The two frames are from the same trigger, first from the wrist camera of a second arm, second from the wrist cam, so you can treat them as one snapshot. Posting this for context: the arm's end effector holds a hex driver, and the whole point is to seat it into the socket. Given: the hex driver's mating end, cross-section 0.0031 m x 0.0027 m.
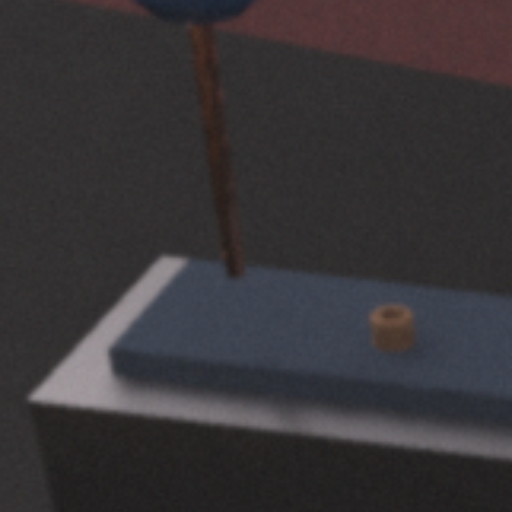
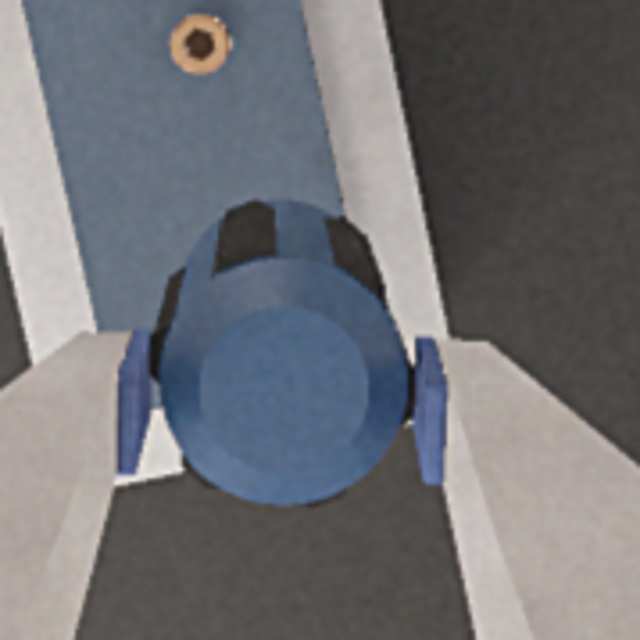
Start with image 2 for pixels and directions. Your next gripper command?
Move the hex driver 8 mm left and 21 mm up in the image. Then slide it straight in.

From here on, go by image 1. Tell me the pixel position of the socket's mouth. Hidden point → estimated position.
[392, 314]

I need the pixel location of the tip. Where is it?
[236, 274]

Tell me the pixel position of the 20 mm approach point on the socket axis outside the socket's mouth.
[383, 191]

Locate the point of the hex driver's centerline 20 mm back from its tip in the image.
[217, 148]

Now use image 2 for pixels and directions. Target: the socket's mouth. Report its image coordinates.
[199, 44]

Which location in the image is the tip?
[275, 239]

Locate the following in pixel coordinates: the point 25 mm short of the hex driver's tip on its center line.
[277, 272]

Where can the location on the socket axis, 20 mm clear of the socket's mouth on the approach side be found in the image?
[189, 55]

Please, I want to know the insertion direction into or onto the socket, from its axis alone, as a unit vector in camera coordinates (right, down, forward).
[-0.01, -0.15, 0.99]

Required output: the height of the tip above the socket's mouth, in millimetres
6 mm

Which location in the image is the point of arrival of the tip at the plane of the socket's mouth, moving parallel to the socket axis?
[276, 232]

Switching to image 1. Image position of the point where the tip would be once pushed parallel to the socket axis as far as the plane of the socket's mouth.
[240, 309]
